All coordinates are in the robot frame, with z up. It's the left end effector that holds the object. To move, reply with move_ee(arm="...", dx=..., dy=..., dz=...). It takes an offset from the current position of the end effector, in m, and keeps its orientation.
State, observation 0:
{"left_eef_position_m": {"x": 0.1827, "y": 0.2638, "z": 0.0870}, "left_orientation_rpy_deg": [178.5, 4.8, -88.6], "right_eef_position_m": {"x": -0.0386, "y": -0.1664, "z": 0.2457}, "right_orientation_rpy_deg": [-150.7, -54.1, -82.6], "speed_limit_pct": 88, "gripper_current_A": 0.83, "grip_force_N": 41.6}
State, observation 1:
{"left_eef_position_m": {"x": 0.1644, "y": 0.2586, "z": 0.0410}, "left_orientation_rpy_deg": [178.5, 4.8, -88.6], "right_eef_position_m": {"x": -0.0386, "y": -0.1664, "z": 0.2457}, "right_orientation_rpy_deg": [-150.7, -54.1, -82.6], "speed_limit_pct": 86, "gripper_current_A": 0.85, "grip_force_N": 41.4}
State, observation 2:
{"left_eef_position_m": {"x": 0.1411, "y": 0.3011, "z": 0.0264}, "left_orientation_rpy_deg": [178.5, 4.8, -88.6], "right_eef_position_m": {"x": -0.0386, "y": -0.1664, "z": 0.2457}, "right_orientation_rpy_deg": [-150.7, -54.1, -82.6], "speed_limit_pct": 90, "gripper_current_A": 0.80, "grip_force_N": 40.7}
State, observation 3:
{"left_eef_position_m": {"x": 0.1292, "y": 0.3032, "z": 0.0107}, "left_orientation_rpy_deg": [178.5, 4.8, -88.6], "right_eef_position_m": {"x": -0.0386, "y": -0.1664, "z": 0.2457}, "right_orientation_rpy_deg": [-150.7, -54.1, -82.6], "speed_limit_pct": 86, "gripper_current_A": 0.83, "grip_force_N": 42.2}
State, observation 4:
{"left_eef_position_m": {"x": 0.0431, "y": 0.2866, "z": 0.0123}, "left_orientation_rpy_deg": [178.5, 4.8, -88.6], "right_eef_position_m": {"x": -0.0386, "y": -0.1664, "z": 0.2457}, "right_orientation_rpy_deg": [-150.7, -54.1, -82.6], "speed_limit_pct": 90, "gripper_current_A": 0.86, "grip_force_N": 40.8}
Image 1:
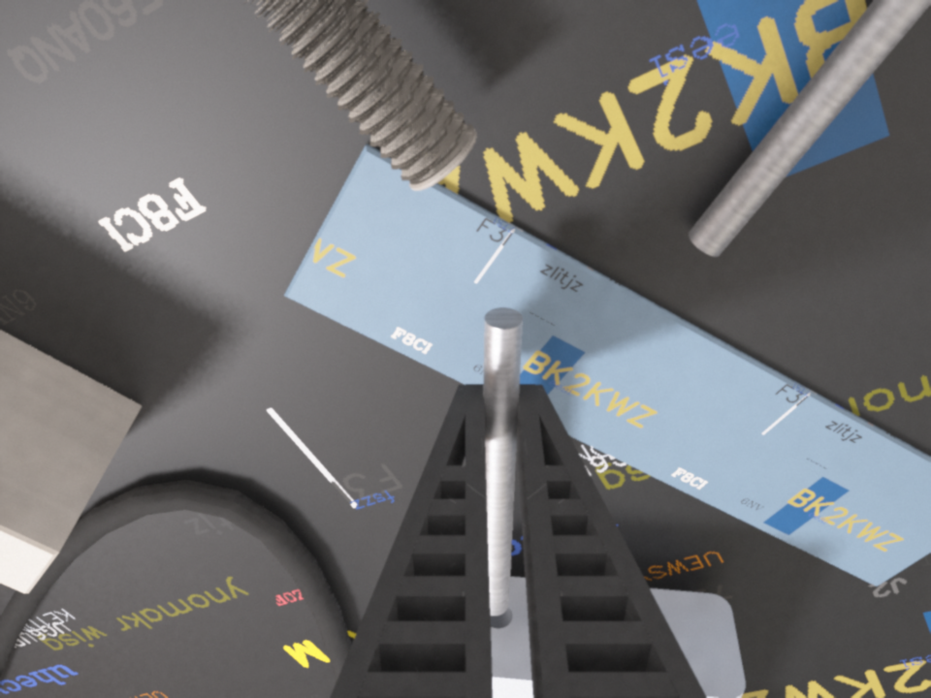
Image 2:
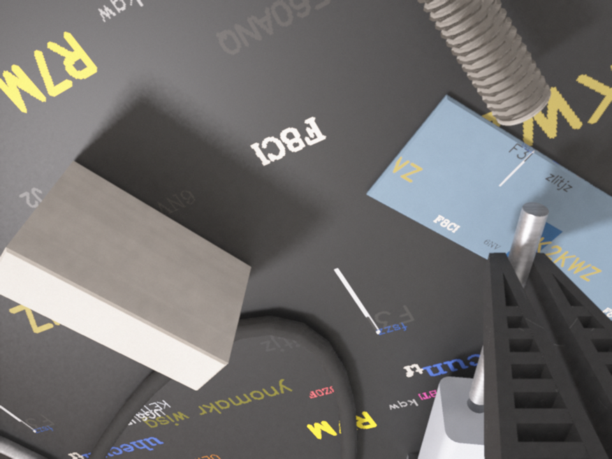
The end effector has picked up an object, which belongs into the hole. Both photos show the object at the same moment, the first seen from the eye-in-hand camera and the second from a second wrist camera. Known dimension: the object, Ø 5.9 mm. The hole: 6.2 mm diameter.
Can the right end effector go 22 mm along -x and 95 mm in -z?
move_ee(arm="right", dx=-0.0220, dy=0.0000, dz=-0.0950)
